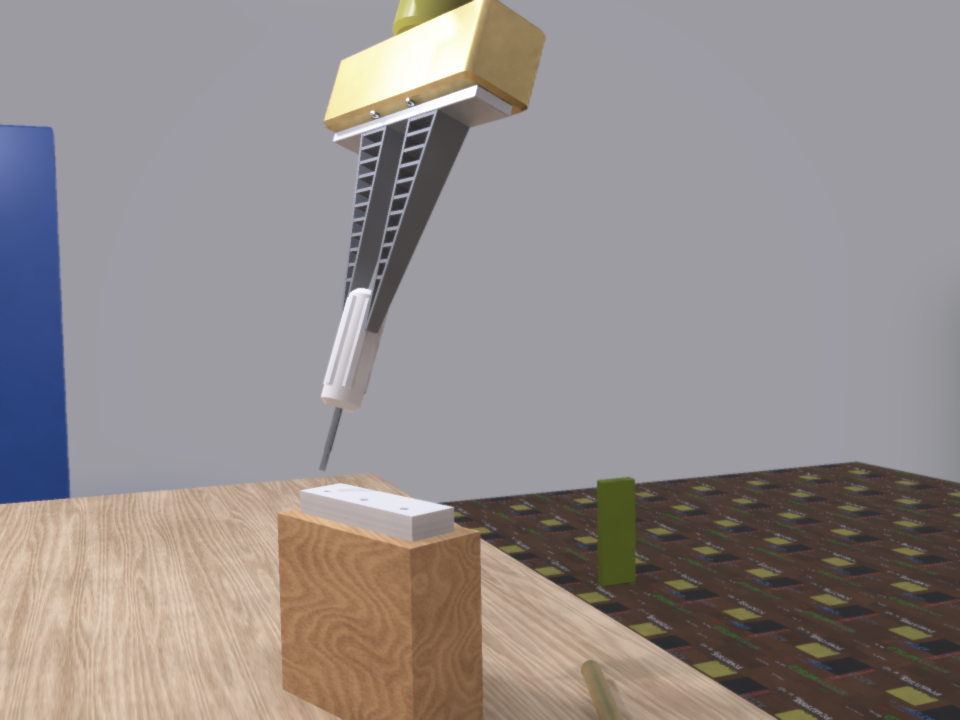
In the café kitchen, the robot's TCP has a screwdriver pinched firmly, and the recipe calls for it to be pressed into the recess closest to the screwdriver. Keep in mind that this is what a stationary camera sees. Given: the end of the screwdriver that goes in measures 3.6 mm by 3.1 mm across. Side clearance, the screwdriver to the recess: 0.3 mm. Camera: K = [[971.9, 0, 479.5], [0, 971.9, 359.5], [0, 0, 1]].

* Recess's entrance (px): [327, 491]
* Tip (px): [322, 470]
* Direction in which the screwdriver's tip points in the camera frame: [-0.24, 0.96, -0.16]
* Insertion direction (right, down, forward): [0.02, 1.00, 0.07]
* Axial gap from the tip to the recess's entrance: 9.8 mm
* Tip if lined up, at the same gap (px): [327, 471]
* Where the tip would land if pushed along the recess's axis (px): [322, 490]
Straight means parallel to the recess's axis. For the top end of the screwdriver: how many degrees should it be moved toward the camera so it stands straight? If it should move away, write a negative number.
+11°
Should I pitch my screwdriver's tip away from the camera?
Yes.
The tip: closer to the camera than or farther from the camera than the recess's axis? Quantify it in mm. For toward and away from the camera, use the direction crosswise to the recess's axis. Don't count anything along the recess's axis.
Can't tell exactly from this view: probably between 2.0 mm closer and 9.0 mm farther. A closer look or another angle would help.
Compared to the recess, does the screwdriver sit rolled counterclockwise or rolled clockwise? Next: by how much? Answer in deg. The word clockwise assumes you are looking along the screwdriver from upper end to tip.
Hard to tell from this view: probably between 14° clockwise and 49° counterclockwise. A closer look or another angle would help.
